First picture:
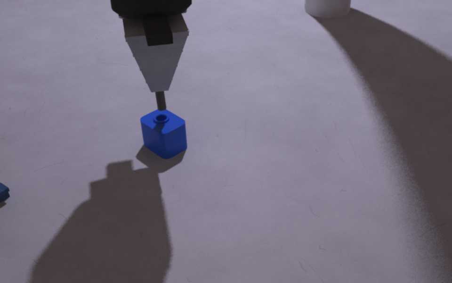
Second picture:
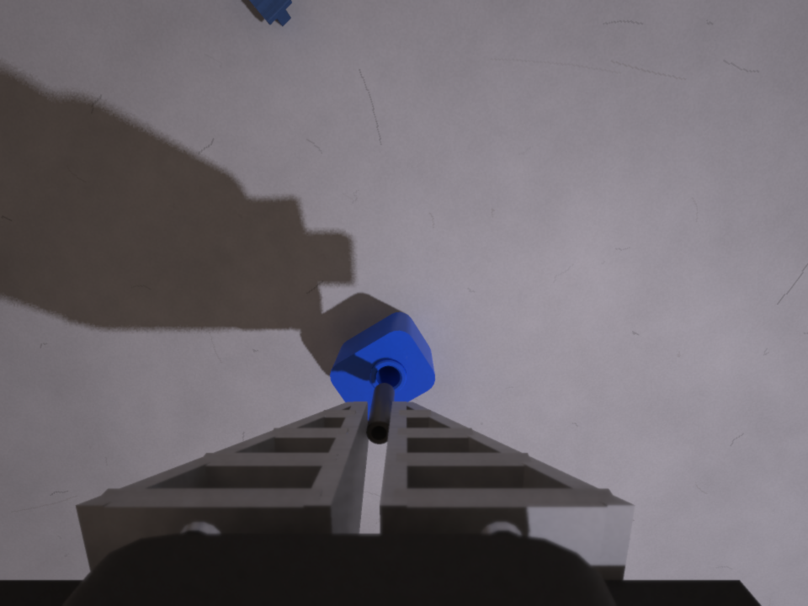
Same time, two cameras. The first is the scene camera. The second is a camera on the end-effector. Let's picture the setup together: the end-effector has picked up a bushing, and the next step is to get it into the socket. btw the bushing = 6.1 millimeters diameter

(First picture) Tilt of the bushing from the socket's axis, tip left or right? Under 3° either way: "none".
none
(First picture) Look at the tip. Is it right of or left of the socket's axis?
Right
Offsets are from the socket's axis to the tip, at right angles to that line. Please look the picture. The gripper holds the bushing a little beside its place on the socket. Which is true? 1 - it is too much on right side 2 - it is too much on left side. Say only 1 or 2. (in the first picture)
1
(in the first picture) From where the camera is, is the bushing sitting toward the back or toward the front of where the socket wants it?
front
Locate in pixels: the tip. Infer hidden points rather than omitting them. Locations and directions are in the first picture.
[162, 108]
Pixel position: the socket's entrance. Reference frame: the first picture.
[161, 117]
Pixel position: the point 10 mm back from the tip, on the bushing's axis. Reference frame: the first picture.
[160, 95]
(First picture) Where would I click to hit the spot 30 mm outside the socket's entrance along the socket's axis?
[156, 79]
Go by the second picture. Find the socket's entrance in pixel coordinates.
[388, 377]
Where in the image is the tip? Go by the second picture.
[384, 393]
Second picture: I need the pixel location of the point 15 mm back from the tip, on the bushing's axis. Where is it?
[381, 417]
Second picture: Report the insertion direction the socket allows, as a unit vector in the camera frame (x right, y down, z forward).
[0.00, -0.24, 0.97]
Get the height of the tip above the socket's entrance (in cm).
0.8
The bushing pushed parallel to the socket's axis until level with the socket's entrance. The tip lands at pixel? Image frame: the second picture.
[385, 381]
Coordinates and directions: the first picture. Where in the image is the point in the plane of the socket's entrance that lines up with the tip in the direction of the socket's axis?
[163, 117]
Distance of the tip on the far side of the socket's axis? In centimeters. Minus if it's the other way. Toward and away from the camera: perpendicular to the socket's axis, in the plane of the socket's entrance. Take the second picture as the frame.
0.1
